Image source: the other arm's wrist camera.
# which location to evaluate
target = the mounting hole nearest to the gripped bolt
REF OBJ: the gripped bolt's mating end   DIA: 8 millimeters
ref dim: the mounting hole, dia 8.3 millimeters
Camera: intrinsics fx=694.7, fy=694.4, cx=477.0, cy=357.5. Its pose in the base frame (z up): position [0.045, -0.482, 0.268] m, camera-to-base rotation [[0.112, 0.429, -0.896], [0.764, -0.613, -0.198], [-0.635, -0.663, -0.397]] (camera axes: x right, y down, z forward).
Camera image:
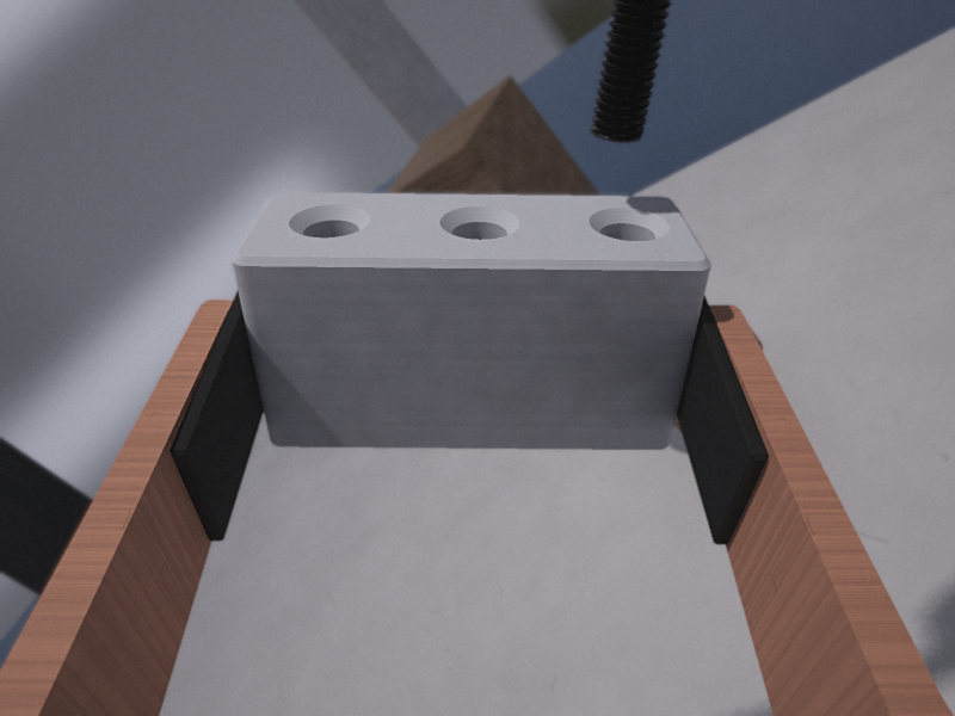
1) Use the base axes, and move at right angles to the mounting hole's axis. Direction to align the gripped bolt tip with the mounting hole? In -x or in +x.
+x

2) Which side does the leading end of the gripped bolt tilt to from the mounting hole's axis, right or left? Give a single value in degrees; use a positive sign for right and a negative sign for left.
-4

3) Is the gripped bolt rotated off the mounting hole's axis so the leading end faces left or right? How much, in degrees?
4° left

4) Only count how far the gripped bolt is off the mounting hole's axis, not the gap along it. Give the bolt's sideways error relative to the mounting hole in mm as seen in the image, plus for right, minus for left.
-3.7 mm

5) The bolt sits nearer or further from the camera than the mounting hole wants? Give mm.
Further, 6.4 mm.

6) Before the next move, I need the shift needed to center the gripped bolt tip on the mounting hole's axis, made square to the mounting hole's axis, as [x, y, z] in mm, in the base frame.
[7.1, 0.3, -1.8]

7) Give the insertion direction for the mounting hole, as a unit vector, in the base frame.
[-0.17, -0.63, -0.76]

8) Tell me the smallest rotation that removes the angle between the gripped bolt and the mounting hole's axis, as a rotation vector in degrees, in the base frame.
[4, -1, 0]
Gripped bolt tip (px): [615, 134]
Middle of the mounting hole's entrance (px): [629, 223]
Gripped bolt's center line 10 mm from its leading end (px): [630, 63]
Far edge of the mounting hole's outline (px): [630, 212]
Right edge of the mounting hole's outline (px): [657, 226]
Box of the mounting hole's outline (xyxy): [600, 212, 657, 235]
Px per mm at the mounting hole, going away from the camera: 2.7
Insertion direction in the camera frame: [-0.01, 0.82, 0.58]

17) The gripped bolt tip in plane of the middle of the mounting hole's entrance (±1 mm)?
No
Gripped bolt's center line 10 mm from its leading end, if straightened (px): [625, 63]
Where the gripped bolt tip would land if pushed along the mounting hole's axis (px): [606, 205]
